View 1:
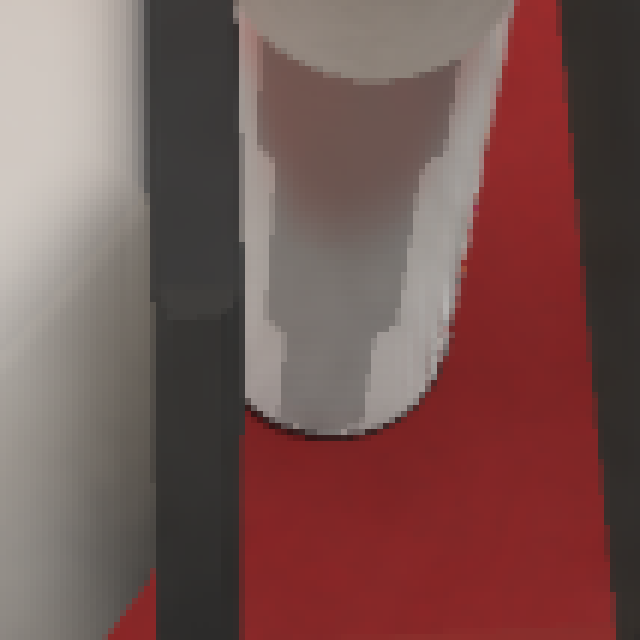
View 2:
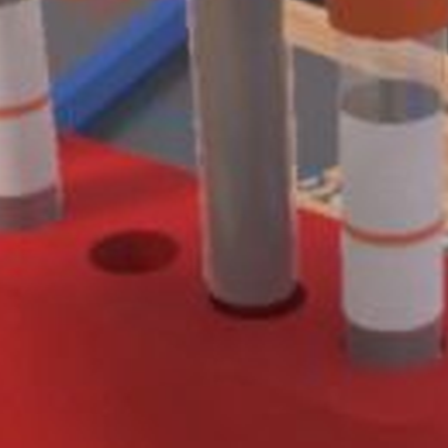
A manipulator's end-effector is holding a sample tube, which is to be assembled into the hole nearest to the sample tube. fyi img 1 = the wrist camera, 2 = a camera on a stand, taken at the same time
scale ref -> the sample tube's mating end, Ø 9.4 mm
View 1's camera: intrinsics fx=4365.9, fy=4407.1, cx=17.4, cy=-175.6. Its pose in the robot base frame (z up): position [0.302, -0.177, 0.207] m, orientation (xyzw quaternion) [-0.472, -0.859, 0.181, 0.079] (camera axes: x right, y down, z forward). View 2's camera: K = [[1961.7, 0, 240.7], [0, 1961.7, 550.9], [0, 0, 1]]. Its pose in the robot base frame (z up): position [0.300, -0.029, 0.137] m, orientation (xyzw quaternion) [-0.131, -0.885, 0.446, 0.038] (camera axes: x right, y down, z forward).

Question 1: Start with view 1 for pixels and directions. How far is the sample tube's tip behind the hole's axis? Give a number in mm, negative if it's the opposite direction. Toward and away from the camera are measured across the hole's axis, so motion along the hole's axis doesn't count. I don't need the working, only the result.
-0.6
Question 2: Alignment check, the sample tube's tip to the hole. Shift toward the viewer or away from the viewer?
Away
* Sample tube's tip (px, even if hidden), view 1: (330, 323)
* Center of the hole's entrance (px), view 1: (327, 319)
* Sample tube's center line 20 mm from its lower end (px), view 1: (347, 161)
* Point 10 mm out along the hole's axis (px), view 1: (335, 243)
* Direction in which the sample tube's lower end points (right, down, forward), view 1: [0.03, 0.39, 0.92]
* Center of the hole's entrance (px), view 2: (257, 296)
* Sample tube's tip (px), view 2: (253, 284)
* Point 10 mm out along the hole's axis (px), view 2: (253, 206)
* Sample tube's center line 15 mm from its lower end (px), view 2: (245, 147)
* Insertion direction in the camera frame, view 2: [0.05, 0.80, 0.60]
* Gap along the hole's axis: 1.6 mm
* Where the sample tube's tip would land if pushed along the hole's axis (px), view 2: (253, 298)
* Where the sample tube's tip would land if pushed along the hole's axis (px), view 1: (328, 335)
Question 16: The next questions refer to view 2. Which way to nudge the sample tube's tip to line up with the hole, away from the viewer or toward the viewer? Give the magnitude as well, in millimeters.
Away, 0.5 mm
